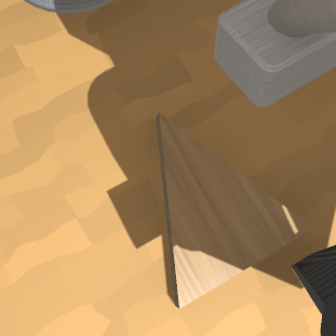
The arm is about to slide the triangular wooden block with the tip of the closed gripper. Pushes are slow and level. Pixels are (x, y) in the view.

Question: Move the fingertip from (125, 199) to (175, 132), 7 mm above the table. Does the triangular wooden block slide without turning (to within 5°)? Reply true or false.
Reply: false
